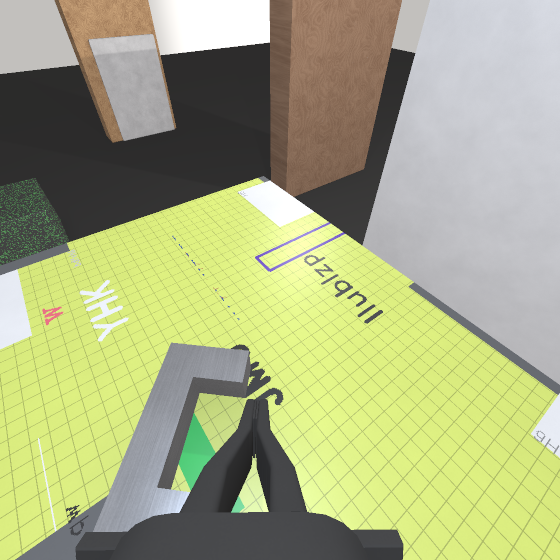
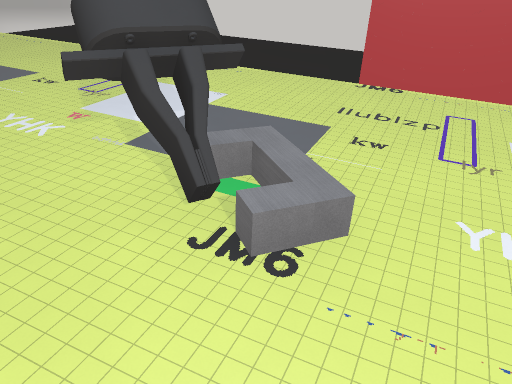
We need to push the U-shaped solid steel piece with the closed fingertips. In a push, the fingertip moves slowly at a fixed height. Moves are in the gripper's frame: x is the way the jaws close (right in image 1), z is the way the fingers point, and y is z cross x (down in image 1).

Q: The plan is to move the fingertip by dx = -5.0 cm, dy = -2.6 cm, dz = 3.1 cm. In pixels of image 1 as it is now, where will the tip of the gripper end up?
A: (186, 356)

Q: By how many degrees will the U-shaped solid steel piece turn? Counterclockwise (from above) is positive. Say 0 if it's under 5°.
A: 37

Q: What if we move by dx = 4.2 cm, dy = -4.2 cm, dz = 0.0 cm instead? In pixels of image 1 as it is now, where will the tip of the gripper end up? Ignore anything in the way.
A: (330, 347)

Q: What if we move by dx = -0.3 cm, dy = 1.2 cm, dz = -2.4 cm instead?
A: (249, 465)

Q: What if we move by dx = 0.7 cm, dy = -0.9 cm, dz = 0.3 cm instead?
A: (269, 400)

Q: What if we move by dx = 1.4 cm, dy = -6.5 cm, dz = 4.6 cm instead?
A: (280, 295)
